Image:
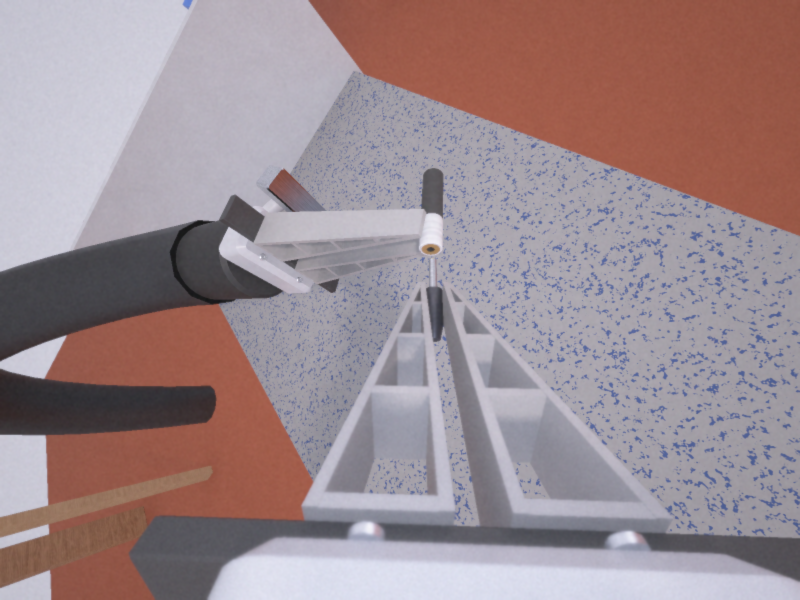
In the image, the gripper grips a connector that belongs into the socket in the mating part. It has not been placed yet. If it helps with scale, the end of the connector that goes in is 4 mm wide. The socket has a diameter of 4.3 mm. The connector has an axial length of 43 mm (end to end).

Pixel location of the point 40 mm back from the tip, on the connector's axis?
(434, 332)

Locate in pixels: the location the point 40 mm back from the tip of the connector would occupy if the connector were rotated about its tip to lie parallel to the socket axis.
(430, 332)

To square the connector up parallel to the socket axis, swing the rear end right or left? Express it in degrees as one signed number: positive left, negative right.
+3

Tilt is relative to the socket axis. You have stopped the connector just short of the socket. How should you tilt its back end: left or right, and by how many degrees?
Left, 3°

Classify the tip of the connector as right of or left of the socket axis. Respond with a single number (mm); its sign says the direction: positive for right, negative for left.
+1.1

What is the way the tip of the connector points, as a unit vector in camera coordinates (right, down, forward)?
[0.03, -0.90, 0.43]

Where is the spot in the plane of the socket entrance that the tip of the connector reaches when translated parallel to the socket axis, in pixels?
(432, 249)

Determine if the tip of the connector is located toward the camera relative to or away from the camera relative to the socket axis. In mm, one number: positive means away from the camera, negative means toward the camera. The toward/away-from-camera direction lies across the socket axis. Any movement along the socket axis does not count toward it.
-0.2

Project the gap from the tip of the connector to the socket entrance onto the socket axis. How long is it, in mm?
6.4 mm

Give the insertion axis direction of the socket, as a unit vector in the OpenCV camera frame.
[0.07, -0.90, 0.43]
